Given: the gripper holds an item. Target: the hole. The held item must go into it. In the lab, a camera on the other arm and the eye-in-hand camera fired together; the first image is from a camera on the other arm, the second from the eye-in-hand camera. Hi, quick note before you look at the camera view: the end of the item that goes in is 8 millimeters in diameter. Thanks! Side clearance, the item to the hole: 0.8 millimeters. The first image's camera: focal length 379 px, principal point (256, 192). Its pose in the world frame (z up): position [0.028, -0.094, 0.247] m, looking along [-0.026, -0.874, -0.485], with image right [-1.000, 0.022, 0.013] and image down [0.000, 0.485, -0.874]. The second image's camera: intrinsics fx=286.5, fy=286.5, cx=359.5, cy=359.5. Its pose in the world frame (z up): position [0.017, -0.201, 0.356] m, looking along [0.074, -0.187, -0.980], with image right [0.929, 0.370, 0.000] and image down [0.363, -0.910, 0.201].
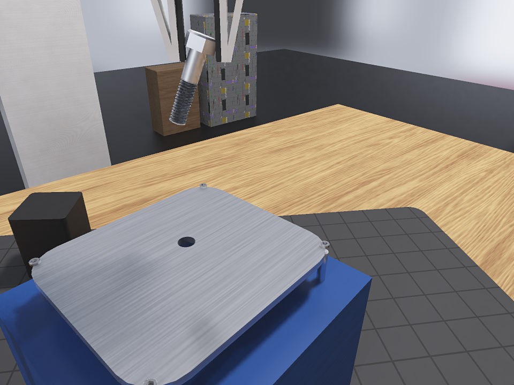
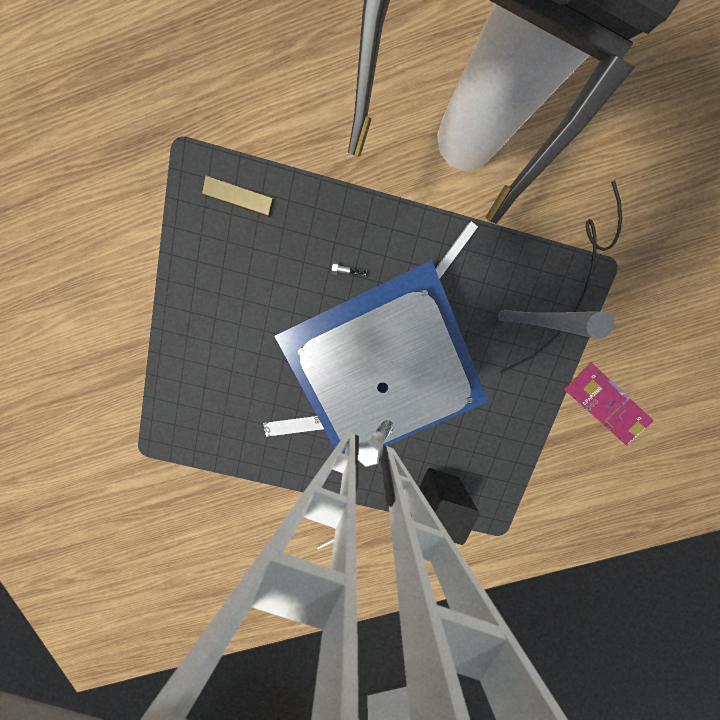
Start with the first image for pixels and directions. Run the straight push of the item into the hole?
Not yet. Swing the item's tail end 20.7 deg to the left, pivoting on its tip. Shift the item 0.9 mm to the left and 4.6 mm toward the viewer. Then guide it straight in.
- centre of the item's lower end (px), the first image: (177, 121)
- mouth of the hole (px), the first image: (186, 241)
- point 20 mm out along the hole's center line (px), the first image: (183, 210)
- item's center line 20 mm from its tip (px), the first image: (189, 80)
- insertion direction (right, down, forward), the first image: [-0.01, 0.87, 0.49]
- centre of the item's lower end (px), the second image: (387, 425)
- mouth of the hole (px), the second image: (382, 387)
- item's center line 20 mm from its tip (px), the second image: (378, 438)
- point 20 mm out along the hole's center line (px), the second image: (384, 395)
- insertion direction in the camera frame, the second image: [0.00, -0.20, 0.98]
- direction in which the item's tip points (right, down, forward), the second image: [0.35, -0.14, 0.93]
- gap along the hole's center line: 65.4 mm
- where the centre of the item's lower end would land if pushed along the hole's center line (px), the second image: (380, 392)
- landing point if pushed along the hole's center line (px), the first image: (187, 236)

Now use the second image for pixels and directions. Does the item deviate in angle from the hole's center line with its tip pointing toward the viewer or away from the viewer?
away
